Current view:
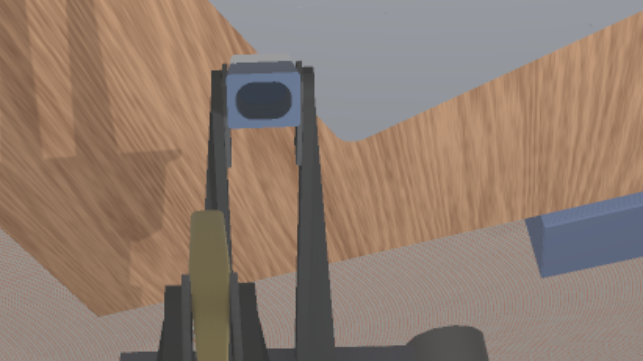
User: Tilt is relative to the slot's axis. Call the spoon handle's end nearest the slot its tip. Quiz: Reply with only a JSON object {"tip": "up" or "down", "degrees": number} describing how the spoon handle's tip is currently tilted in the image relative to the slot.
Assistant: {"tip": "down", "degrees": 2}

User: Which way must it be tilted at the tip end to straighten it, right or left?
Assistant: right

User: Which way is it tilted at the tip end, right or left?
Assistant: left

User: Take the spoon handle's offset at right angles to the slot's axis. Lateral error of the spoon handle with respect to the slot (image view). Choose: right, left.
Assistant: Left

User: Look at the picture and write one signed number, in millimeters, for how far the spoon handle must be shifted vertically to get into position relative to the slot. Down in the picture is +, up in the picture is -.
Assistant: -31.1 mm
